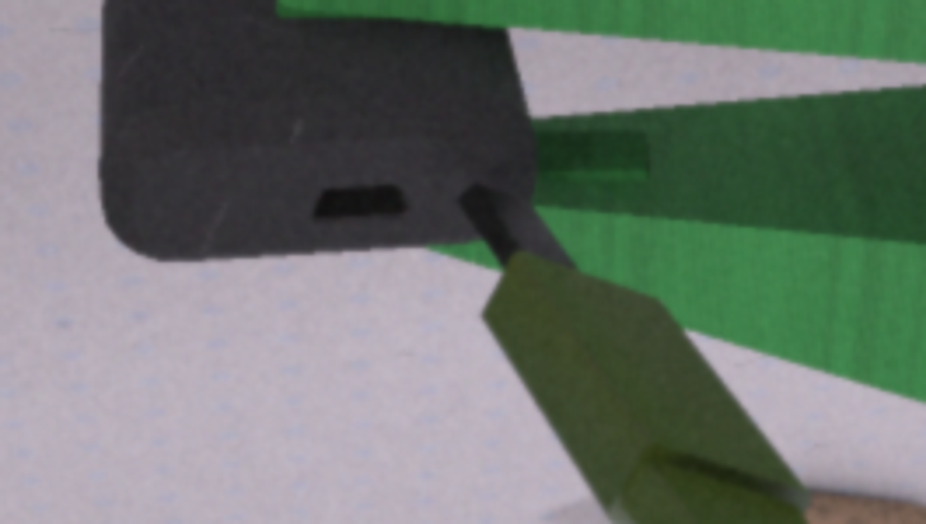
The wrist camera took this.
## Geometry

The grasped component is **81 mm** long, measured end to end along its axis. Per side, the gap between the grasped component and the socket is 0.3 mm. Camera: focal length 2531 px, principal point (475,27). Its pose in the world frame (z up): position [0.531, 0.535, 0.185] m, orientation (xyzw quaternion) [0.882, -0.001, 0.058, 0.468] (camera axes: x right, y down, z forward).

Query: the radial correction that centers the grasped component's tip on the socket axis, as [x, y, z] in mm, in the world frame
[-9.2, -1.3, 0.6]

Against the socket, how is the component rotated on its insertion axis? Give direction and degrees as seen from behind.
Clockwise 29°

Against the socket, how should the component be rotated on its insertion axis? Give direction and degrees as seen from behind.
Anticlockwise 29°

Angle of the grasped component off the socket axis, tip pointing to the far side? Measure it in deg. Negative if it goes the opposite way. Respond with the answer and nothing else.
5

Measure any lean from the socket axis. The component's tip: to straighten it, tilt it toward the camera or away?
Toward, by 5°.

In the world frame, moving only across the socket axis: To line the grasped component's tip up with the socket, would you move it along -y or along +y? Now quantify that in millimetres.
-y, 1.3 mm

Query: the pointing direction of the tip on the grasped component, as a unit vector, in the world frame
[-0.19, -0.53, -0.83]

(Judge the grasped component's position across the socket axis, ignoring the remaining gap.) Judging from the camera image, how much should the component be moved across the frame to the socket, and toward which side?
9.3 mm toward the left

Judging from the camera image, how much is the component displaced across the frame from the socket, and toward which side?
9.3 mm toward the right
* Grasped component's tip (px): (496,202)
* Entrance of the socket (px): (361,203)
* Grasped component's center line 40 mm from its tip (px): (718,517)
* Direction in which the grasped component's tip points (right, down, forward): [-0.30, -0.38, 0.88]
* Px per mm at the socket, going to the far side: 11.9
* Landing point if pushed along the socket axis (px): (491,179)
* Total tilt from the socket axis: 13°
